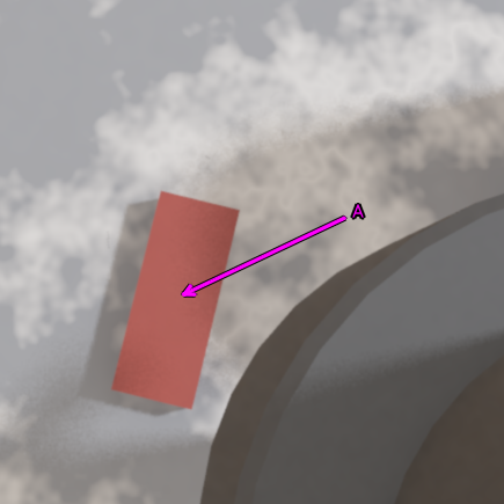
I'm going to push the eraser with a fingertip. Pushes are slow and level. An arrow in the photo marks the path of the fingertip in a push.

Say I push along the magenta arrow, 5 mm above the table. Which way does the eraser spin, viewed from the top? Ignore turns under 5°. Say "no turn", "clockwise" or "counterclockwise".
counterclockwise
